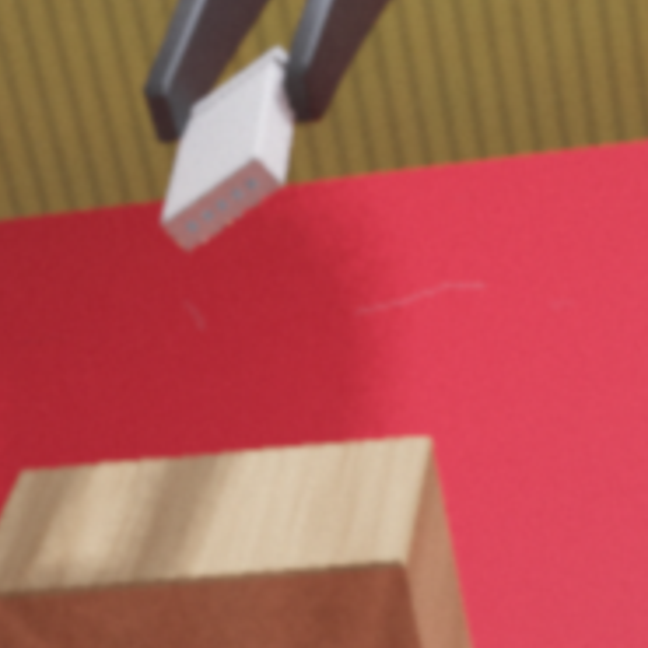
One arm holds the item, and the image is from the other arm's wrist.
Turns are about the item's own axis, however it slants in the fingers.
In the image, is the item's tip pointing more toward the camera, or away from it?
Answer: Toward
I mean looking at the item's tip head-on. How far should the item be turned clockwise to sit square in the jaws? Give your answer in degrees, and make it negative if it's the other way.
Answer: 26
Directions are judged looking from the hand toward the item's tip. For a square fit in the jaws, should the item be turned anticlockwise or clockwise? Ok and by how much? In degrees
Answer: Anticlockwise, 26°
